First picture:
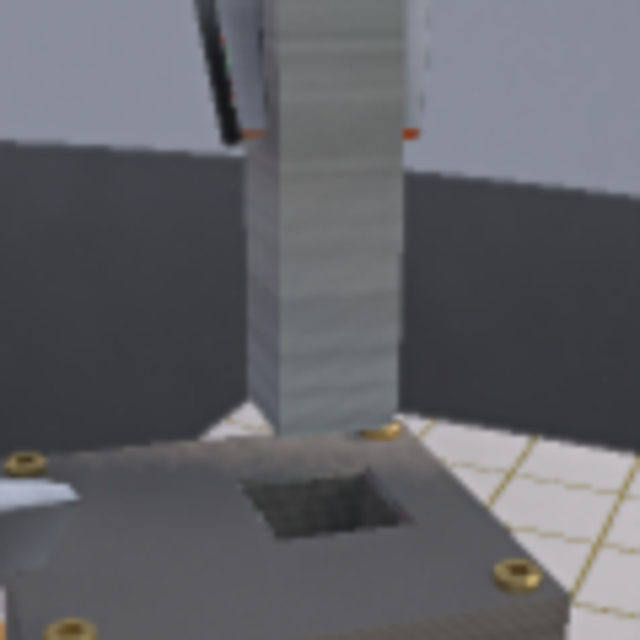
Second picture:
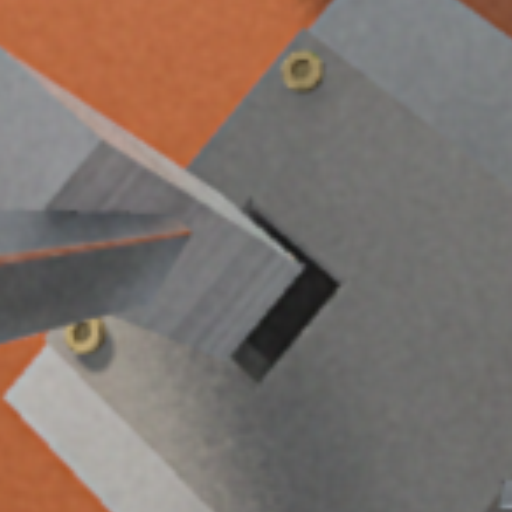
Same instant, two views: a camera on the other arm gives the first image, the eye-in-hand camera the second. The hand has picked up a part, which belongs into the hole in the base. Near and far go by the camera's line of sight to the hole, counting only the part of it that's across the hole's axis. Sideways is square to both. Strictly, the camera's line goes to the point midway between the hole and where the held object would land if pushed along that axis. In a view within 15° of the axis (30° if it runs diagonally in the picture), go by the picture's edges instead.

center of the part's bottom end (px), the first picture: [319, 411]
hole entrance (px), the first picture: [323, 500]
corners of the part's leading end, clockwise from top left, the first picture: [247, 396], [356, 385], [396, 427], [279, 439]
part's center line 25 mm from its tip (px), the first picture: [321, 241]
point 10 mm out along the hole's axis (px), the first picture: [325, 438]
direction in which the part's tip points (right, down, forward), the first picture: [0.03, 0.92, 0.40]
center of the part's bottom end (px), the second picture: [223, 276]
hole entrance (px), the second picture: [253, 293]
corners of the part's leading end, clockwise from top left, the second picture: [221, 194], [304, 267], [225, 360], [146, 285]
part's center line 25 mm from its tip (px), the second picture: [149, 236]
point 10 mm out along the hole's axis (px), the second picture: [228, 280]
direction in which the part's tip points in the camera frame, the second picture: [0.32, 0.25, 0.91]
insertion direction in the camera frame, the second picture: [0.33, 0.25, 0.91]
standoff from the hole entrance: 14.5 mm
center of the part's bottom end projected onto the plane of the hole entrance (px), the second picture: [260, 295]
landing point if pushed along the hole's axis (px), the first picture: [318, 503]

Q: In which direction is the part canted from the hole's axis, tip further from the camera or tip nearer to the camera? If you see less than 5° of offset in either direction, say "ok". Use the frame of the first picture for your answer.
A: ok

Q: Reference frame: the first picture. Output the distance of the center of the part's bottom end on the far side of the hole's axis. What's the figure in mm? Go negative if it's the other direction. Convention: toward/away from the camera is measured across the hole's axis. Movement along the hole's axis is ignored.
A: -0.8

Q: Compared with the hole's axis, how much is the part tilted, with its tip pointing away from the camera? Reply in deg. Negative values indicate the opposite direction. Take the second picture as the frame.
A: 0
